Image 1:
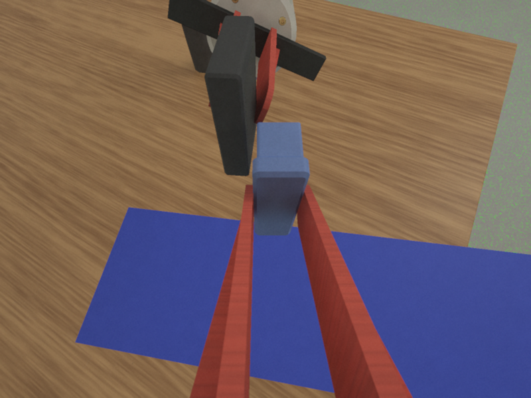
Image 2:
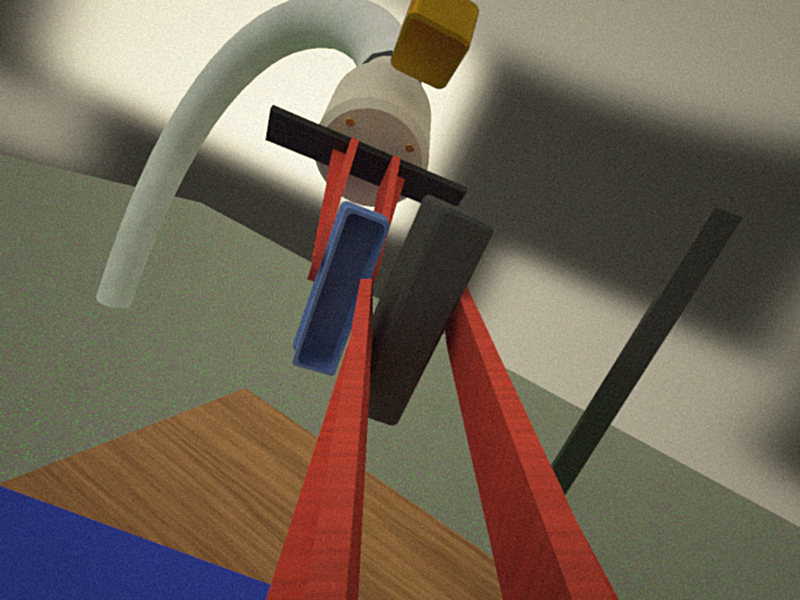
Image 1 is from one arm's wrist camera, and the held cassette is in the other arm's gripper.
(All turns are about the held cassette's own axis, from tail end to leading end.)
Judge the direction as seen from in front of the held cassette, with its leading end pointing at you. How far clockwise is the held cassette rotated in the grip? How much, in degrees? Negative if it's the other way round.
-22
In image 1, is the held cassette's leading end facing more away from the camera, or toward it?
toward
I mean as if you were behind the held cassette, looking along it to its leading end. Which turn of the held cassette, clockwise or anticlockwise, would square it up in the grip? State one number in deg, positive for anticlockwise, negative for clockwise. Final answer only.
22
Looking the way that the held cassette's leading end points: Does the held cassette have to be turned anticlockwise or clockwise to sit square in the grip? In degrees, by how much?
anticlockwise, 22°
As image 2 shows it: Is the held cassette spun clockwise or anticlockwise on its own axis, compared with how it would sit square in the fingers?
clockwise
